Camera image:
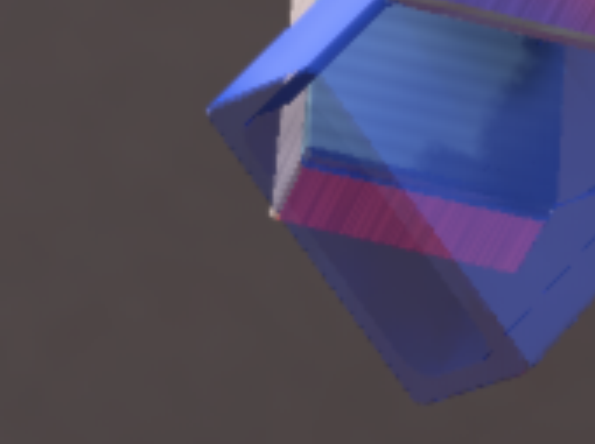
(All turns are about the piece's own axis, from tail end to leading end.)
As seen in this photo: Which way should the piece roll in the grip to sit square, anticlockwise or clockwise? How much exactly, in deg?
Anticlockwise, 26.3 degrees

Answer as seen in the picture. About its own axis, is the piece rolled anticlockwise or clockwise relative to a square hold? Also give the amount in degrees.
Clockwise, 26.3 degrees

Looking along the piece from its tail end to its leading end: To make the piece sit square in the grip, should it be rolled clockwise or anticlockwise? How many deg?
Clockwise, 26.3 degrees
